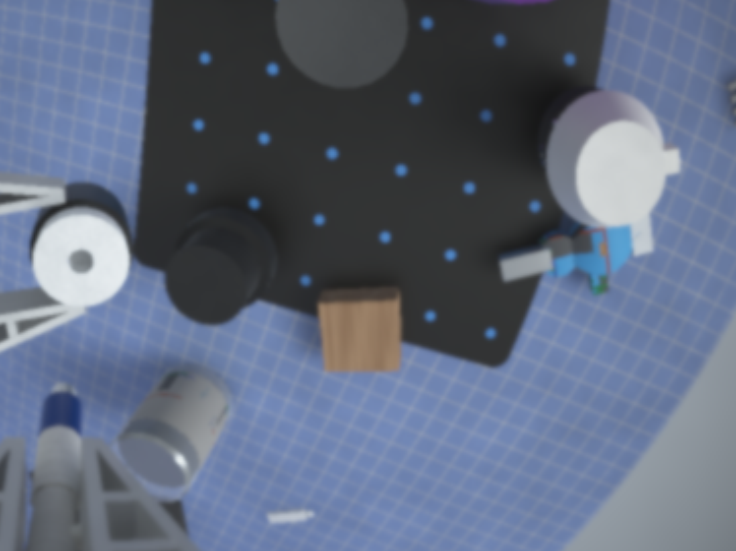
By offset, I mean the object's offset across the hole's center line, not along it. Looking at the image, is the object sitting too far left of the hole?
Yes

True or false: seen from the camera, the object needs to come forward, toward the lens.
True

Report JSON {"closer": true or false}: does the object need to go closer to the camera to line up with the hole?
{"closer": true}

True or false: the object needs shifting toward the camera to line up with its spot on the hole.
True
